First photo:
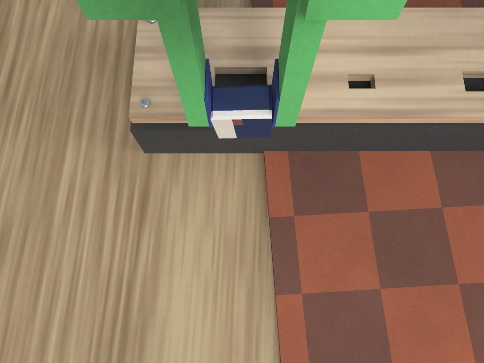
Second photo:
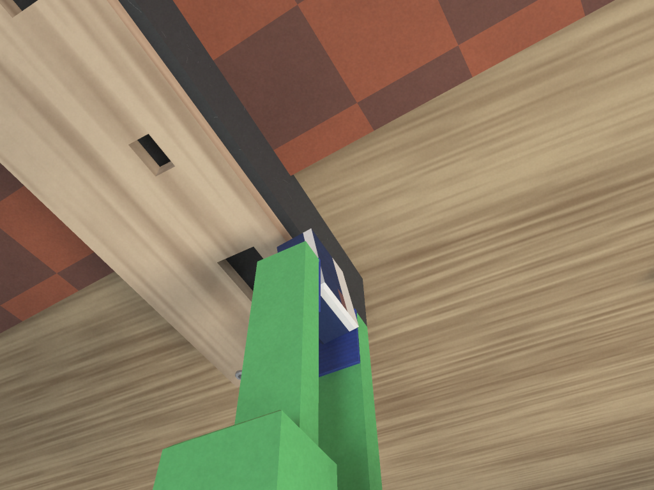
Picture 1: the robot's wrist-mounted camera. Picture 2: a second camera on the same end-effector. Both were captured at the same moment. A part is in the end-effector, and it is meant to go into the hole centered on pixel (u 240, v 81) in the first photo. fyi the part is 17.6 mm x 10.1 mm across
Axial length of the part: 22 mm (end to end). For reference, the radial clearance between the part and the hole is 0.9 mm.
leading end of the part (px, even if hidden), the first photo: [244, 124]
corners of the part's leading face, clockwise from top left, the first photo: [221, 112], [268, 111], [268, 135], [221, 136]
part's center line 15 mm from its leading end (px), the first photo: [242, 109]
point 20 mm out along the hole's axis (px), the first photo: [240, 47]
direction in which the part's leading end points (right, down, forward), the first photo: [0.06, 0.15, 0.99]
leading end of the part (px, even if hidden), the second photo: [310, 257]
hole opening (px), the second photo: [254, 277]
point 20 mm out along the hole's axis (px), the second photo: [246, 331]
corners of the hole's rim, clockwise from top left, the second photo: [216, 262], [253, 246], [290, 292], [255, 306]
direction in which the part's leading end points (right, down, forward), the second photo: [-0.17, -0.60, 0.78]
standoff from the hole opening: 3.3 mm
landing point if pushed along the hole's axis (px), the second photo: [310, 249]
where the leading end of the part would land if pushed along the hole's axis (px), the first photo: [244, 128]
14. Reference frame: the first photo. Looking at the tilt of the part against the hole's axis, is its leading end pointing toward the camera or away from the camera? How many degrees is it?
away, 9°
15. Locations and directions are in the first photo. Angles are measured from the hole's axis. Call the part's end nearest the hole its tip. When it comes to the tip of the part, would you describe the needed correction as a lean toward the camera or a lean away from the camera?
Toward
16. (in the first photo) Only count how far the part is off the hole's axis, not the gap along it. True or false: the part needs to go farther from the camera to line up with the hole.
True
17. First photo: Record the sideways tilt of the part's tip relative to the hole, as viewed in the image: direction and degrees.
Right, 3°
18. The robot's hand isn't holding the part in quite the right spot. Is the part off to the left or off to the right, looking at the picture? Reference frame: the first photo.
It's off to the right.
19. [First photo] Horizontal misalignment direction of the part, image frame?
right
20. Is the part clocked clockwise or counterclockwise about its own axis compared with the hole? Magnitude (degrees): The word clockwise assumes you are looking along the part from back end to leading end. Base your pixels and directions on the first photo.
0°
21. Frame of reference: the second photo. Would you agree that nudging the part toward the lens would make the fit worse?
Yes
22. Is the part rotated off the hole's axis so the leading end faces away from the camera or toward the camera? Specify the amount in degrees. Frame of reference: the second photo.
away, 2°
